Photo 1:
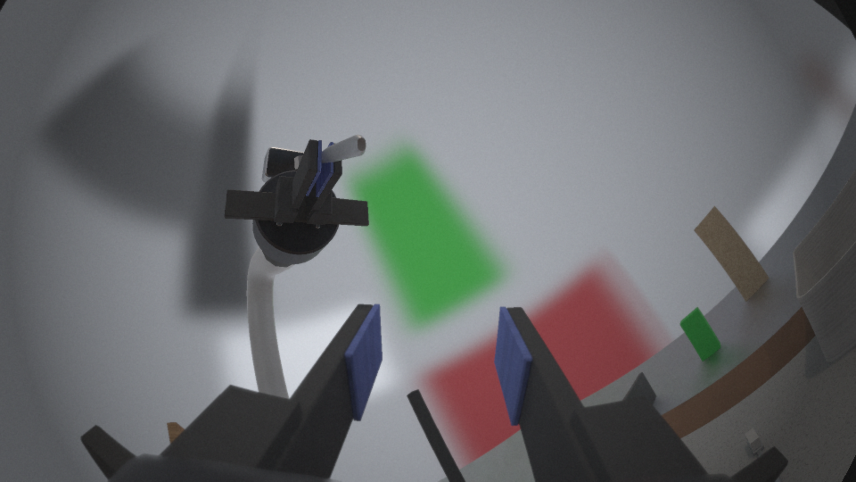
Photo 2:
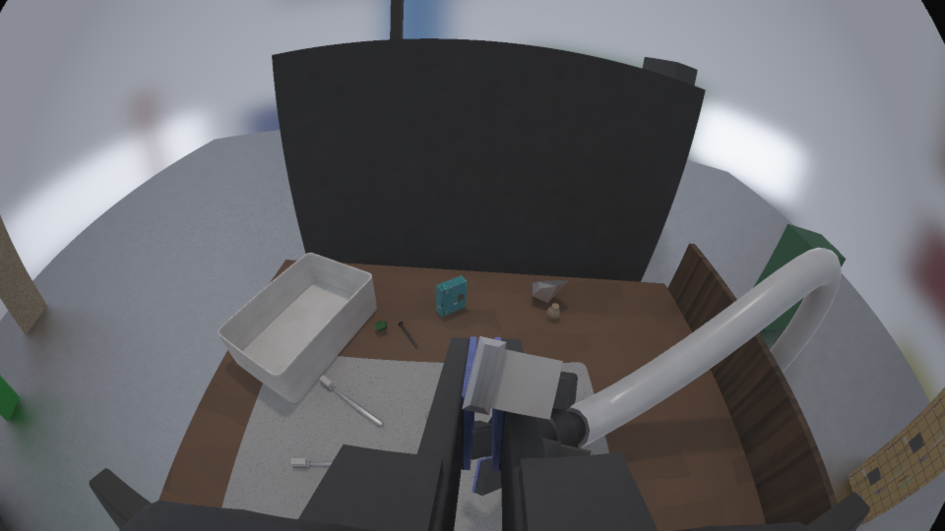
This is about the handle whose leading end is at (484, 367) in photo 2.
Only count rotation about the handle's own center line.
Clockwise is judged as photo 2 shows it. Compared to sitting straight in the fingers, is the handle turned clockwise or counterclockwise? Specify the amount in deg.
clockwise, 12°
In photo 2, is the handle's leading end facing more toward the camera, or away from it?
away
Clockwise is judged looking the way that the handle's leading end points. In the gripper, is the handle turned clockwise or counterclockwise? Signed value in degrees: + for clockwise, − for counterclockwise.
12
